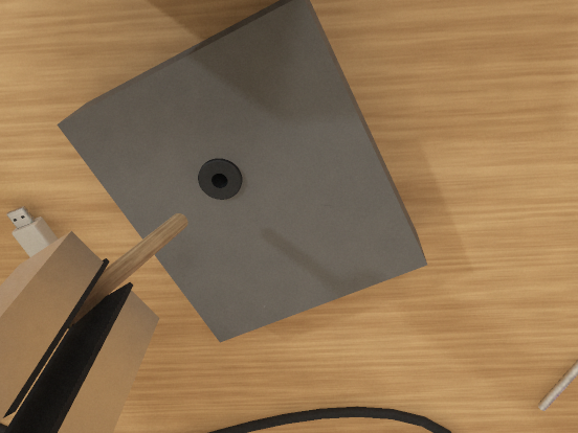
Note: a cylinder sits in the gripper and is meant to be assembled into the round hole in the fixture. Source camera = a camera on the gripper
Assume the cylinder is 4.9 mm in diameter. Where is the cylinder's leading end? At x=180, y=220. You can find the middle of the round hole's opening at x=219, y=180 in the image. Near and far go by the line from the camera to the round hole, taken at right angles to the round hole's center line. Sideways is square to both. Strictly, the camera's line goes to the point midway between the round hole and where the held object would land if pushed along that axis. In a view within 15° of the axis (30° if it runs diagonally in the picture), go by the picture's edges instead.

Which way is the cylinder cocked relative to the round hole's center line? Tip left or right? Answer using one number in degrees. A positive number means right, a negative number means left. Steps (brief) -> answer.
Tip at x=180, y=220
30 mm back along its center line: x=120, y=270
If it were straight, that would be at x=151, y=284
The difference has a component of 33.5 px left
At about 4.34 px/mm, that's 33.5 / 4.34 = 7.7 mm
Its back end leans asin(7.7 / 30) = 15° that way, so its tip points right
Final answer: 15
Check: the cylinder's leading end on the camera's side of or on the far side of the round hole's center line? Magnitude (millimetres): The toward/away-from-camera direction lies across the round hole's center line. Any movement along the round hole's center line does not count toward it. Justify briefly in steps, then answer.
Tip at x=180, y=220, round hole at x=219, y=180
Gap along the axis ≈ 19.5 mm
Pushed straight in, it lands at x=195, y=189
Its miss has a component of 17.8 px away from the camera
Scale that way ≈ 2.72 px/mm
Offset = 17.8 / 2.72 = 6.5 mm
Final answer: 6.5 mm to the far side
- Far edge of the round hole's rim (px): x=216, y=187
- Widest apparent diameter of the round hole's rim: 17 px
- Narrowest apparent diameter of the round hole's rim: 14 px
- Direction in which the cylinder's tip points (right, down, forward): [0.26, -0.34, 0.90]
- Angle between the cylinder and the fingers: 15°
